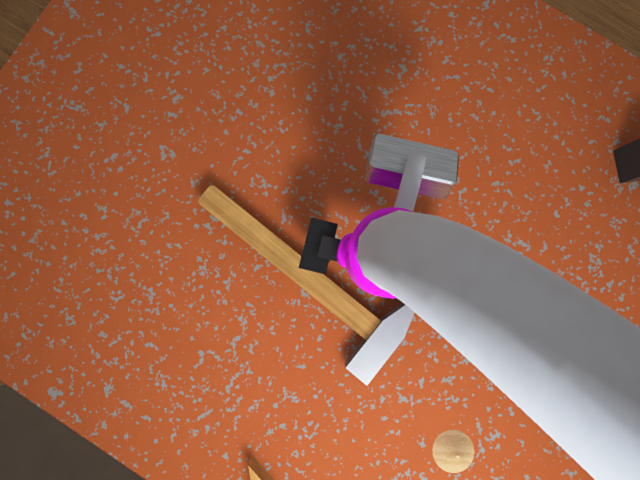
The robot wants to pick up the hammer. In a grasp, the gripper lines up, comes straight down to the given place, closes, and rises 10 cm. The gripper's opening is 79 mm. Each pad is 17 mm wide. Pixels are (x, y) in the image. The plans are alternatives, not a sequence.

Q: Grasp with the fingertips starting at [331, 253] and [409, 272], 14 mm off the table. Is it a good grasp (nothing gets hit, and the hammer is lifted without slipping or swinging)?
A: No

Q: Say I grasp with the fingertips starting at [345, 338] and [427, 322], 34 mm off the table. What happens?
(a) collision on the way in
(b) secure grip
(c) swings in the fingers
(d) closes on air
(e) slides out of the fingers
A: d

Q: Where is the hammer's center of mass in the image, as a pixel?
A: [369, 331]

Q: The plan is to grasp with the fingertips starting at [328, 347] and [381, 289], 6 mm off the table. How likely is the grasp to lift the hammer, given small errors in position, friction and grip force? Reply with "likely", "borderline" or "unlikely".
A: likely

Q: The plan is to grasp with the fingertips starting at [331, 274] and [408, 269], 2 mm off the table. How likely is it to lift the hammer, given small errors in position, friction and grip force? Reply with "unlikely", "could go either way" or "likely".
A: unlikely

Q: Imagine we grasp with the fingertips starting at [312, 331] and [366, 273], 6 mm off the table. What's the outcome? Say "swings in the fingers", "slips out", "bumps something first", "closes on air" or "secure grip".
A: secure grip
